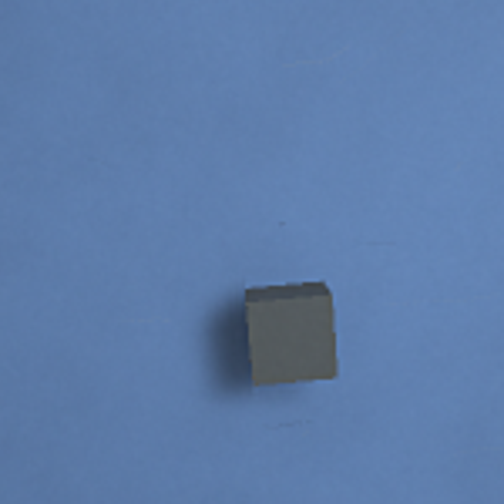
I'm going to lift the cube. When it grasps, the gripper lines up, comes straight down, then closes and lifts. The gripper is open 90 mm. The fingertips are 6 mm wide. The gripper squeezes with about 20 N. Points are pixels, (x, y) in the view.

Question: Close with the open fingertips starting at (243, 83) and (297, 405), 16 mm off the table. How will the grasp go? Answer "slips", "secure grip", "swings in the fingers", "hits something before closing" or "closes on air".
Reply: secure grip
